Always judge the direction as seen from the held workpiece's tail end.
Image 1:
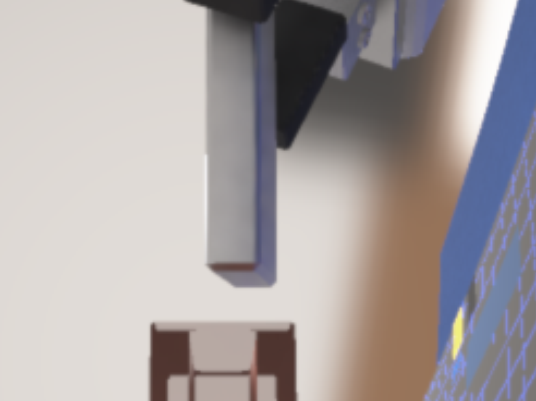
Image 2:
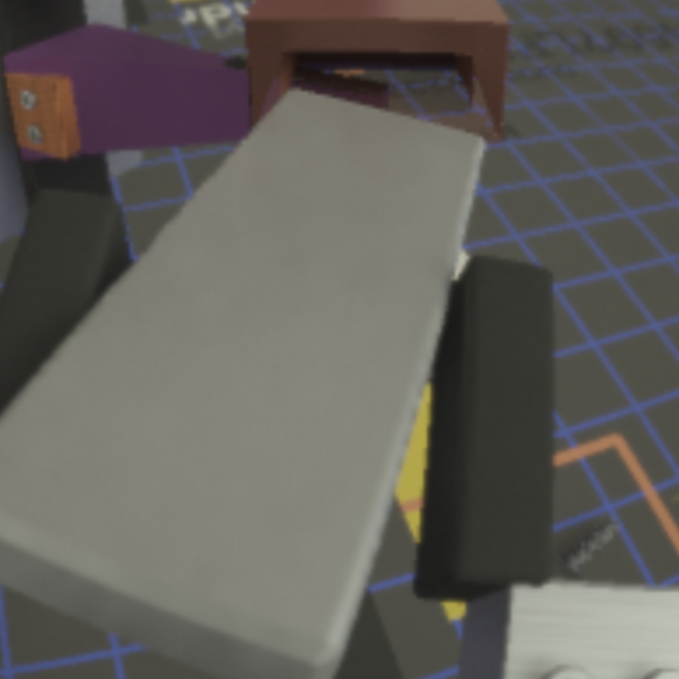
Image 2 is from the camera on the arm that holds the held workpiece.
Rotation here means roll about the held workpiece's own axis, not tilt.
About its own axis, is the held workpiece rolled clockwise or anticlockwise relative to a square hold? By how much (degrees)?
0°
